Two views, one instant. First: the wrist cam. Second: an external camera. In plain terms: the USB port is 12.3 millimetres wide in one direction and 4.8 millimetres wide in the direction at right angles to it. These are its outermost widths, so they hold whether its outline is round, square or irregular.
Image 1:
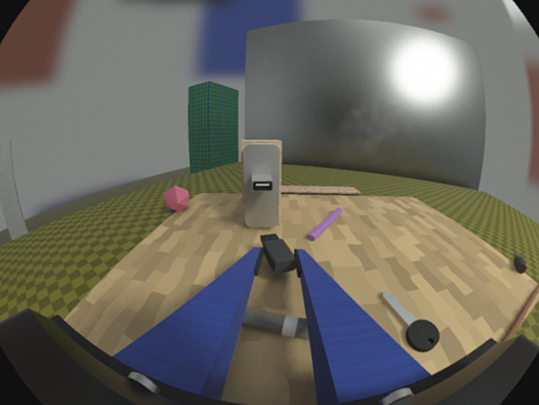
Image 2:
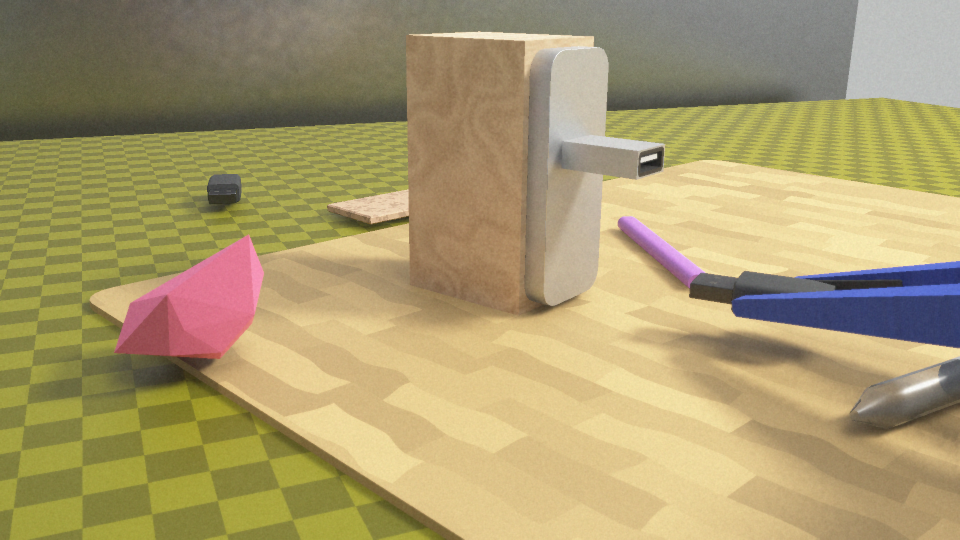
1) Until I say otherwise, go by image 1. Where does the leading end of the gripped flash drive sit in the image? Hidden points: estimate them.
(268, 236)

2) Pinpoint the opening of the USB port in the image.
(262, 186)

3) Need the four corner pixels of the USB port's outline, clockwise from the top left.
(254, 183), (270, 182), (270, 189), (254, 189)

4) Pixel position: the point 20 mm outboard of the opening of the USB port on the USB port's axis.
(264, 194)

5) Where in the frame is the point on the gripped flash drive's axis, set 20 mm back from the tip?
(276, 251)

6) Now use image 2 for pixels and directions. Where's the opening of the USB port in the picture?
(651, 161)

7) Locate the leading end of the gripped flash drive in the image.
(694, 284)

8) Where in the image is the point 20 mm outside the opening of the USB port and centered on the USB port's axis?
(717, 170)

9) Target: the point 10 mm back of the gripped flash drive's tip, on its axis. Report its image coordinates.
(730, 290)

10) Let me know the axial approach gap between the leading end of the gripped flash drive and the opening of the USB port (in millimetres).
14.8

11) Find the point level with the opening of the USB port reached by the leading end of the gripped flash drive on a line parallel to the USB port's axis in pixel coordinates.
(648, 274)

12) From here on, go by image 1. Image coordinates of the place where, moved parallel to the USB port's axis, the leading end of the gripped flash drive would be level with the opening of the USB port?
(266, 227)

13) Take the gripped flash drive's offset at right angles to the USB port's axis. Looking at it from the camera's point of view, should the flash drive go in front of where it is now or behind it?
front

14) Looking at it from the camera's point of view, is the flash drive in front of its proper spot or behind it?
behind

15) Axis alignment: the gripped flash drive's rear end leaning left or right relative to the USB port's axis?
Right

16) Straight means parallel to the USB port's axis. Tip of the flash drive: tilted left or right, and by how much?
Left by 12°
